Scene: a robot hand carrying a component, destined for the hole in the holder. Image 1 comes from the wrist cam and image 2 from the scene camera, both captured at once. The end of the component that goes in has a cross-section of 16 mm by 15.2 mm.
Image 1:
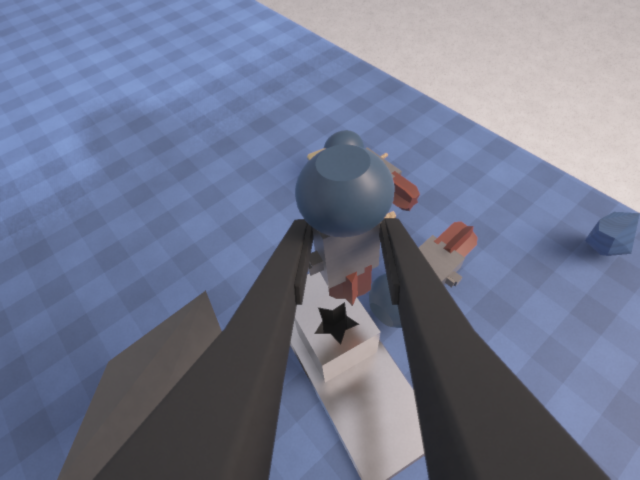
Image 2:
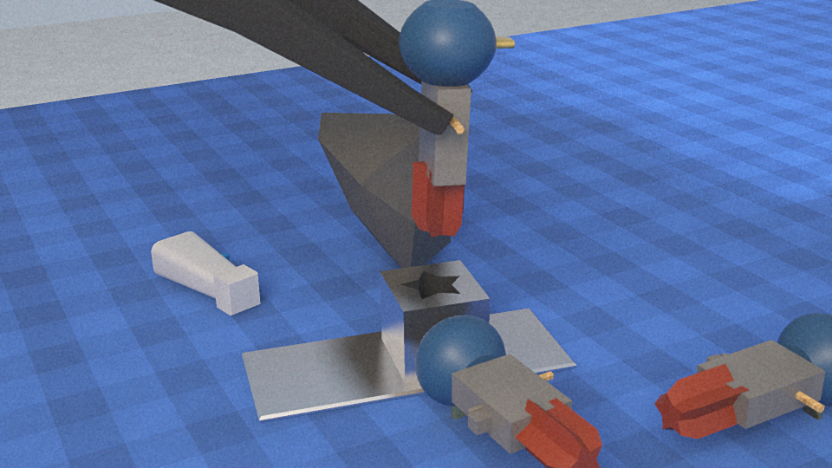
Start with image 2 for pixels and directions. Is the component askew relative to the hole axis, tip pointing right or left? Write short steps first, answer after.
Tip at [438, 230]
50 mm back along its center line: [446, 65]
If it were straight, that would be at [438, 66]
The difference has a component of 8.4 px right
At about 3.59 px/mm, that's 8.4 / 3.59 = 2.3 mm
Its tail end leans asin(2.3 / 50) = 3° that way, so its tip points left
Final answer: left
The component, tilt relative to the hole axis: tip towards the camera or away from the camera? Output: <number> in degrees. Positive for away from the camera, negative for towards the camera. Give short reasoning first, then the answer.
If it were straight, the component would be seen about 66° from end-on
It's seen about 67° from end-on
Its tail end leans 67 - 66 = 1° away from the camera, so its tip points towards the camera
Final answer: -1
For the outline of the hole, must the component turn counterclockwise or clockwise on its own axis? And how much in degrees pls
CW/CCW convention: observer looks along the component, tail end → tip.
4° counterclockwise
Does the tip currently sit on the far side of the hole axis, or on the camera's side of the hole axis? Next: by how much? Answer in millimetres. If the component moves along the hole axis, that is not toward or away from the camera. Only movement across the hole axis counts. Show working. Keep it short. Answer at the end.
Image 2: tip at [438, 230], hole at [433, 284]
Image 1: tip at [349, 292], hole at [335, 322]
Let g be the gap along the axis, d the offset away from image 2's camera, and s the offset to the right in image 2
s ≈ 1.8 mm
In image 2 it looks 16.1 mm out along the axis: 0.89 g + 0.46 d = 16.1
In image 1 it looks 6.0 mm across the axis (right is positive): -0.98 d - 0.18 s = 6.0
Solving: g = 21.4 mm, d = -6.5 mm
Final answer: 6.5 mm to the camera's side
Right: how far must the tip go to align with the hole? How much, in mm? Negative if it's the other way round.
-1.8
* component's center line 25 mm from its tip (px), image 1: [347, 255]
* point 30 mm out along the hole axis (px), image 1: [333, 289]
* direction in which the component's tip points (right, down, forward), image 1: [0.08, 0.60, 0.79]
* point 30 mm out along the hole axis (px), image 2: [432, 195]
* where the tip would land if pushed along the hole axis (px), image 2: [439, 294]
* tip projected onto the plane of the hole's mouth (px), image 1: [348, 315]
